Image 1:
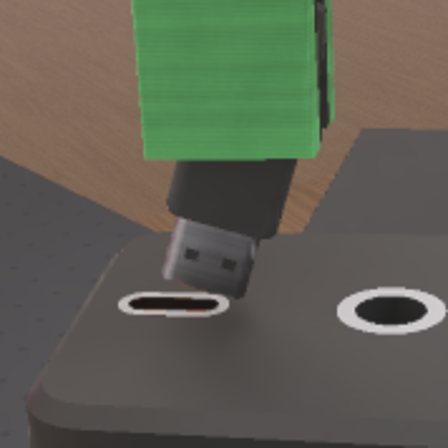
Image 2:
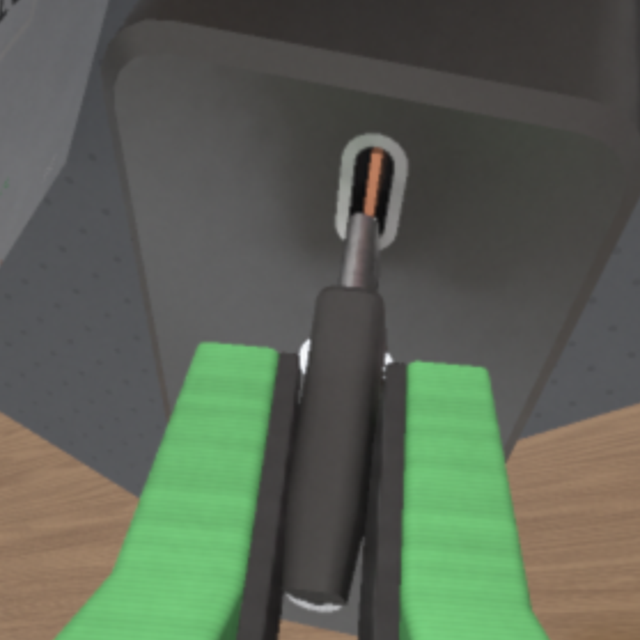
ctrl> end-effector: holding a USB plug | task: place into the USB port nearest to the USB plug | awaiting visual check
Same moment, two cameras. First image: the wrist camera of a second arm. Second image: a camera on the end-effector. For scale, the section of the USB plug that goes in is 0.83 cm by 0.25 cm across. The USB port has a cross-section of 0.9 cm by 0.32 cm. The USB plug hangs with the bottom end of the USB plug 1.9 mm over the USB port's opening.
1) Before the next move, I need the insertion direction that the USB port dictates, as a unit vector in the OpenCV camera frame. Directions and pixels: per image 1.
[0.09, 0.97, 0.24]

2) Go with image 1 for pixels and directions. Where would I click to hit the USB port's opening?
[173, 304]

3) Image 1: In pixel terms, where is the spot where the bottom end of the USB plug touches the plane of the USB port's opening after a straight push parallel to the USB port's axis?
[203, 304]

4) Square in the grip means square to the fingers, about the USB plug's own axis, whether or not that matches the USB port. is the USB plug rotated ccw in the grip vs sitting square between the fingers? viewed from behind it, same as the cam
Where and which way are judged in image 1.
yes

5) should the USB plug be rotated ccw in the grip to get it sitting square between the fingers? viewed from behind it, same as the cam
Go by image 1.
no

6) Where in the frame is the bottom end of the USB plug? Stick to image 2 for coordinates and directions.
[365, 241]

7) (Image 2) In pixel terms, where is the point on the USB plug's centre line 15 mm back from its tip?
[341, 412]

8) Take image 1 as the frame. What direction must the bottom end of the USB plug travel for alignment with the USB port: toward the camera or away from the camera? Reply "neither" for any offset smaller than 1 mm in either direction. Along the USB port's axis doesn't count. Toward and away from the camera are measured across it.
neither

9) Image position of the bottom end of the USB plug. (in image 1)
[202, 286]

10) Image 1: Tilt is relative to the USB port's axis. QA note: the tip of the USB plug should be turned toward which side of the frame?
Right

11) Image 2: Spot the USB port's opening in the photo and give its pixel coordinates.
[370, 196]

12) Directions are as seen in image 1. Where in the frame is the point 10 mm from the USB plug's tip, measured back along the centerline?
[228, 191]

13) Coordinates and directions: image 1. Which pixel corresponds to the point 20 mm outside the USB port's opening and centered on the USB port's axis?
[157, 108]

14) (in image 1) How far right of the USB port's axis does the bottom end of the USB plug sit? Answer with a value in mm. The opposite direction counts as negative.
3

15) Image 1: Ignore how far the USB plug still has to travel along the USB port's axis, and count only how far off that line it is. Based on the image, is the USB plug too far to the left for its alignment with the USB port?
No

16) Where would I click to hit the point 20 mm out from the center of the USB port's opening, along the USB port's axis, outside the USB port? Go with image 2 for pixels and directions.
[318, 385]

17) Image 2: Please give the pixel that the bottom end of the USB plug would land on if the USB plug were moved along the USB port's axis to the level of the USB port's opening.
[368, 227]

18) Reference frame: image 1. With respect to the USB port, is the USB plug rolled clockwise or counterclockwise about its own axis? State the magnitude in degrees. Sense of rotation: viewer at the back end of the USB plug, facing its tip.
Counterclockwise, 7°

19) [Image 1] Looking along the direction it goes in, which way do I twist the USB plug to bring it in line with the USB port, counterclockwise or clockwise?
Twist it 7° clockwise.

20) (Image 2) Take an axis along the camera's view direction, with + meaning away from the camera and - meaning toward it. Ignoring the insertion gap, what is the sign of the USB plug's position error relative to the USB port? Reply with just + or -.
+

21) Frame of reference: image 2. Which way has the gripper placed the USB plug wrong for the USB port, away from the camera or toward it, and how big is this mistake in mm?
Away from the camera, 3 mm.
